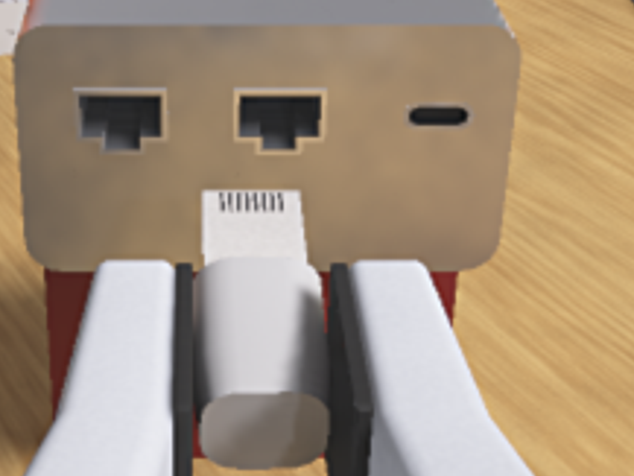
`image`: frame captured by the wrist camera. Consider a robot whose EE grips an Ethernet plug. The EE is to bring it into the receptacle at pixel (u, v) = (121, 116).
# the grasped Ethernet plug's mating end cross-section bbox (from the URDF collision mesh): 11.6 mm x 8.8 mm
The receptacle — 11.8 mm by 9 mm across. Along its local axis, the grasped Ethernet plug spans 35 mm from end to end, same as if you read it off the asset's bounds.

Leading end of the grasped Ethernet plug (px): (249, 211)
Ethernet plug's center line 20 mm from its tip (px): (257, 328)
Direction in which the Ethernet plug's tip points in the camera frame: [-0.01, -0.60, 0.80]
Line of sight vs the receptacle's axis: 25.9°
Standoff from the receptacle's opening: 32.2 mm
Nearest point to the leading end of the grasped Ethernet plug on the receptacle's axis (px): (107, 229)
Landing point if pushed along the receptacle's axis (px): (241, 99)
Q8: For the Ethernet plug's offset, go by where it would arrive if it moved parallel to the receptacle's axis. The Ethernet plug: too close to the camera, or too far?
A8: Too close
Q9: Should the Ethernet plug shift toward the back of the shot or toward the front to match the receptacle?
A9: Toward the back
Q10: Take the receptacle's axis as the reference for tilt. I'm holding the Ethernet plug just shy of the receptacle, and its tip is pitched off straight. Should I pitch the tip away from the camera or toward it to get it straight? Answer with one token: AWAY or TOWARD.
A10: AWAY
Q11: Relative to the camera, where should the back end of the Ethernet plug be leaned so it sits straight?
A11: Toward the camera
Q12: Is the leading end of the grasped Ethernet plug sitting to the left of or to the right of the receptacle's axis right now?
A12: Right
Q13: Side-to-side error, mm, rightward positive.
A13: 17.3 mm
